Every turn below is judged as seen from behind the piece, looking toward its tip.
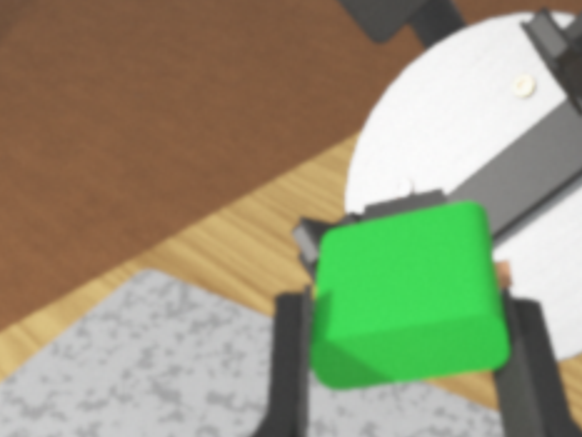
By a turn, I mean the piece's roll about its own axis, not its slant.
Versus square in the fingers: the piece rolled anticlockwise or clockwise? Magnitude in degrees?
19° anticlockwise
